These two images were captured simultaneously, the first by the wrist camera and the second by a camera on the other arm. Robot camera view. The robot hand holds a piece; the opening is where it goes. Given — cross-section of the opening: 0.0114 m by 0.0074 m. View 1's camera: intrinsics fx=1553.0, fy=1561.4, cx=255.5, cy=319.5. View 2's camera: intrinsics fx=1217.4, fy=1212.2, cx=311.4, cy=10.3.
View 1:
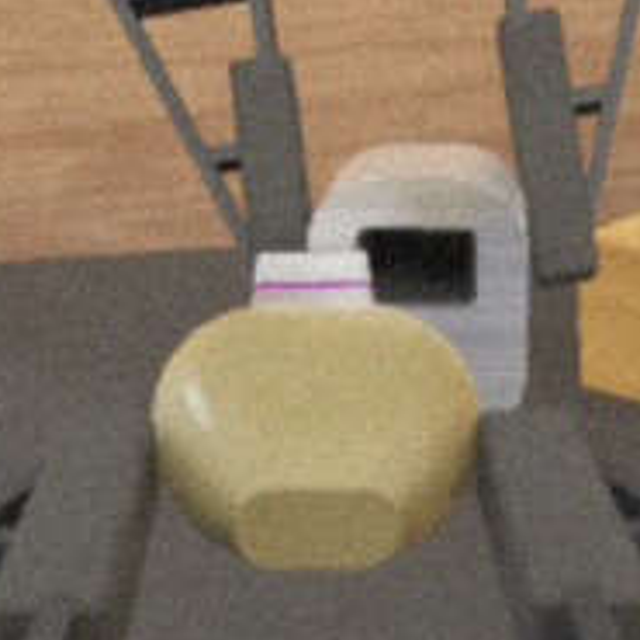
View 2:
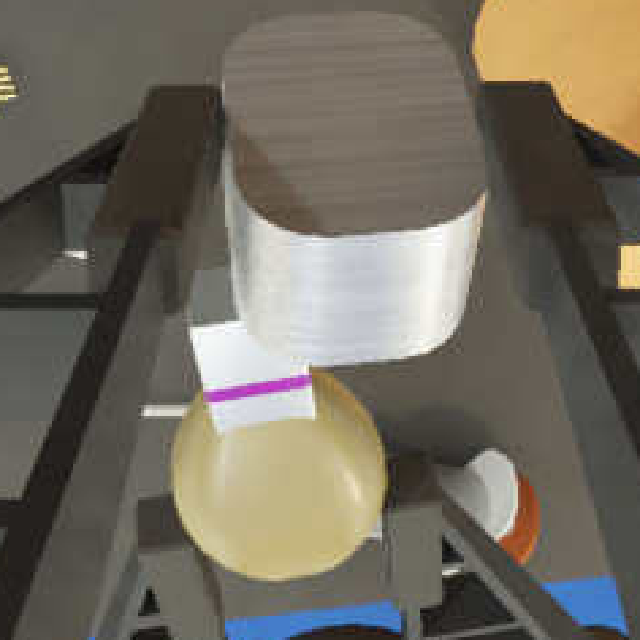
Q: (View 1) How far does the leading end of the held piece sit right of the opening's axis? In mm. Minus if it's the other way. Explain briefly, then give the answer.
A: Tip at [312, 286], opening at [416, 267]
Gap along the axis ≈ 2.3 mm
Pushed straight in, it lands at [315, 280]
Its miss has a component of 91.7 px left
Scale that way ≈ 9.59 px/mm
Offset = 91.7 / 9.59 = 9.6 mm
Final answer: -9.6
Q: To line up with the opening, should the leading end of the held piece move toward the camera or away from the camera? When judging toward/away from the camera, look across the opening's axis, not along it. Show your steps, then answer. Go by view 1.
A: View 1: tip at [312, 286], opening at [416, 267]
View 2: tip at [240, 292], opening at [347, 281]
Let g be the gap along the axis, d the offset away from view 1's camera, and s the offset to the right in view 1
s ≈ -9.6 mm
In view 1 it looks 4.0 mm out along the axis: 0.26 g + 0.96 d + 0.11 s = 4.0
In view 2 it looks 2.1 mm out along the axis: 0.6 g - 0.69 d - 0.41 s = 2.1
Solving: g = 2.3 mm, d = 4.6 mm
Final answer: toward
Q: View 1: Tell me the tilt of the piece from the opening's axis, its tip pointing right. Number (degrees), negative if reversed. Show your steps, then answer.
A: Tip at [312, 286]
50 mm back along its center line: [316, 470]
If it were straight, that would be at [234, 466]
The difference has a component of 79.9 px right
At about 13.71 px/mm, that's 79.9 / 13.71 = 5.8 mm
Its rear end leans asin(5.8 / 50) = 7° that way, so its tip points left
Final answer: -7
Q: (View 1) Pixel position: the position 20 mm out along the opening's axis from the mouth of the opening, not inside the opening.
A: [404, 322]
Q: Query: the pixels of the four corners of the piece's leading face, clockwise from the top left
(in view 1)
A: [260, 255], [363, 252], [364, 316], [262, 318]
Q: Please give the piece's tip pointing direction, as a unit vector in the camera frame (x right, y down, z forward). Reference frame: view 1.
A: [0.03, -0.29, 0.96]
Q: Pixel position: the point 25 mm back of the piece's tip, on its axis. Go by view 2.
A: [267, 419]
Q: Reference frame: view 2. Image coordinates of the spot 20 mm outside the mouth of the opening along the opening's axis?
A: [337, 391]
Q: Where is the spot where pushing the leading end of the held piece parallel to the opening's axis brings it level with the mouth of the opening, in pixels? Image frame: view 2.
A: [240, 278]
